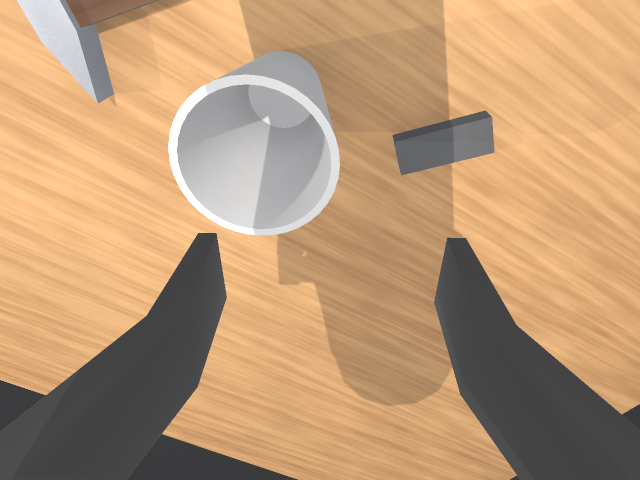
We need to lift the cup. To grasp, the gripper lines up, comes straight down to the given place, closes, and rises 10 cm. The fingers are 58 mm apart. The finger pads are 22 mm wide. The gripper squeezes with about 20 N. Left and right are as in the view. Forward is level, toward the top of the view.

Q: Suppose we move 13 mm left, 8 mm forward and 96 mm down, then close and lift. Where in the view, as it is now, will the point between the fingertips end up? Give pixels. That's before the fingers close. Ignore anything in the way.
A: (303, 122)

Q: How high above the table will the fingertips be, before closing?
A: 86 mm

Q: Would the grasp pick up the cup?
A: Yes.

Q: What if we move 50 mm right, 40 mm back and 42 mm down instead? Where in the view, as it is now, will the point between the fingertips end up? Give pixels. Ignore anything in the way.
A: (455, 285)
